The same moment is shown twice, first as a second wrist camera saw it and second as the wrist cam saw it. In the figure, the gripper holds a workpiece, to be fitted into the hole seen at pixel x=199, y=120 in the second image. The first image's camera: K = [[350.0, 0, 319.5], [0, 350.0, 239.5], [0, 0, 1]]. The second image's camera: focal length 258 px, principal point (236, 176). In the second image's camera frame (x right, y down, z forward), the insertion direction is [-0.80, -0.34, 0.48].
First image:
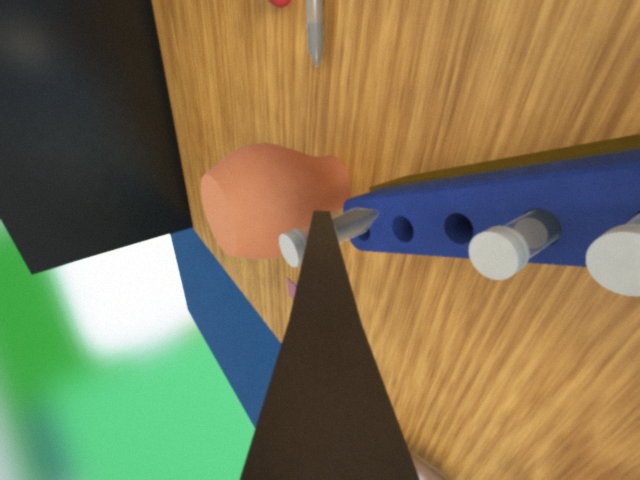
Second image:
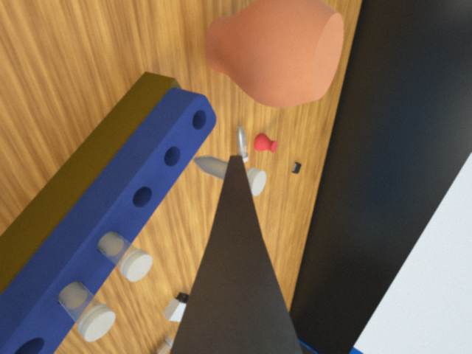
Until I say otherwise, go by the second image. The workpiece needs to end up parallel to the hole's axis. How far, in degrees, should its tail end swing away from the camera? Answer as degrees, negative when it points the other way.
+2
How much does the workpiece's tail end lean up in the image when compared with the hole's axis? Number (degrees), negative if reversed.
+2
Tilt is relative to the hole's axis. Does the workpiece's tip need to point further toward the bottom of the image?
No
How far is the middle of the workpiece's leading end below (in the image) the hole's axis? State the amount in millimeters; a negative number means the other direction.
+22.1
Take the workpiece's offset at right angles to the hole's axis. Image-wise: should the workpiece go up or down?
Up
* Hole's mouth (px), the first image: (361, 229)
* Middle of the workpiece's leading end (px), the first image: (376, 212)
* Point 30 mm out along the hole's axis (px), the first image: (310, 249)
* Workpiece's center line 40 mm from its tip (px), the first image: (296, 247)
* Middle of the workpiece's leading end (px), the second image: (194, 159)
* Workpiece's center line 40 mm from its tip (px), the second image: (253, 181)
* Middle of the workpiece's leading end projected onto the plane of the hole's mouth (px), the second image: (186, 156)
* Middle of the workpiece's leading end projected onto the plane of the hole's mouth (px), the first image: (386, 208)
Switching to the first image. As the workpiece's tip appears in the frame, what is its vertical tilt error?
Tip tilted up
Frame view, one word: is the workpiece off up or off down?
up
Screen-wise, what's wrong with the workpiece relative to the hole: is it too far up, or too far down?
It's too far up on the screen.
